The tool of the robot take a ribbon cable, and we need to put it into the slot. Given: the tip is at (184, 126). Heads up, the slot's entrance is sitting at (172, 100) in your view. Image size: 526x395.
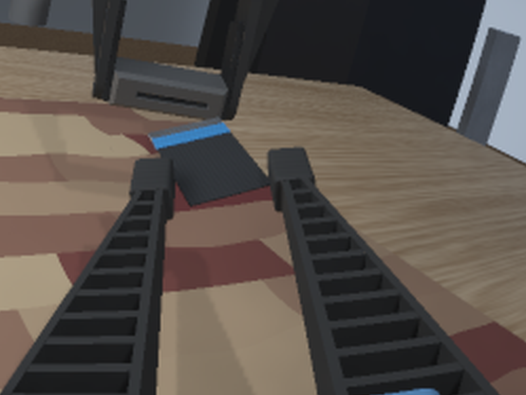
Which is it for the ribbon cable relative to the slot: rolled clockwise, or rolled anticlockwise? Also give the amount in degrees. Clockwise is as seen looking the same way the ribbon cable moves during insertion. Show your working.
Across its tip, its midline runs from (148, 134) to (218, 118)
Matched to the slot, that would run from (149, 123) to (217, 128)
So it's rolled about 18° anticlockwise
=> 18 degrees anticlockwise
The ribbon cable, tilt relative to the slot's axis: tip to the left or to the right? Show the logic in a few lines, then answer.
Tip at (184, 126)
30 mm back along its center line: (218, 175)
If it were straight, that would be at (198, 174)
The difference has a component of 19.2 px to the right
At about 3.75 px/mm, that's 19.2 / 3.75 = 5.1 mm
Its back end leans asin(5.1 / 30) = 10° that way, so its tip points to the left
=> Left
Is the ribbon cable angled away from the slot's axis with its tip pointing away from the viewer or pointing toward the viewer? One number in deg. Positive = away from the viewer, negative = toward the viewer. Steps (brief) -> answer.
Tip at (184, 126)
30 mm back along its center line: (218, 175)
If it were straight, that would be at (198, 174)
The difference has a component of 7.4 px away from the viewer
At about 3.19 px/mm, that's 7.4 / 3.19 = 2.3 mm
Its back end leans asin(2.3 / 30) = 4° that way, so its tip points toward the viewer
=> -4
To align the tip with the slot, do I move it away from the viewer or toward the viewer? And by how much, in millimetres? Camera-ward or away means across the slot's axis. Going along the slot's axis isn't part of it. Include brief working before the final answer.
Tip at (184, 126), slot at (172, 100)
Gap along the axis ≈ 15.3 mm
Pushed straight in, it lands at (178, 106)
Its miss has a component of 6.5 px away from the viewer
Scale that way ≈ 2.77 px/mm
Offset = 6.5 / 2.77 = 2.3 mm
=> 2.3 mm toward
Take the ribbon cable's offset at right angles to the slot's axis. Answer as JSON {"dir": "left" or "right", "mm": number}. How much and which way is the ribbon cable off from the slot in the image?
{"dir": "right", "mm": 1.2}
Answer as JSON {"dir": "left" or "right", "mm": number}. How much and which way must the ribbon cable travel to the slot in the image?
{"dir": "left", "mm": 1.2}
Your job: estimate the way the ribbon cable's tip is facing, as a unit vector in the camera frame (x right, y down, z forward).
[-0.31, -0.42, 0.86]
